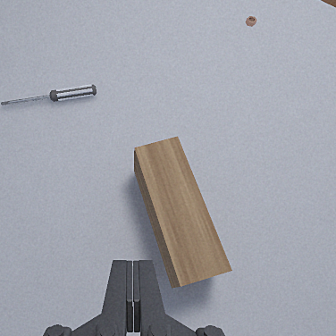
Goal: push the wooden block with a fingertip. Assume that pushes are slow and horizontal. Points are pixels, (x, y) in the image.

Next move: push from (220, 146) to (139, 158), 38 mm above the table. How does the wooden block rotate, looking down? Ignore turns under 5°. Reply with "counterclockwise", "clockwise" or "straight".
counterclockwise

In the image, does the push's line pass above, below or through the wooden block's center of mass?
Above it

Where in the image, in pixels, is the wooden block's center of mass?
(174, 212)

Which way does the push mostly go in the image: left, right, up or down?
left
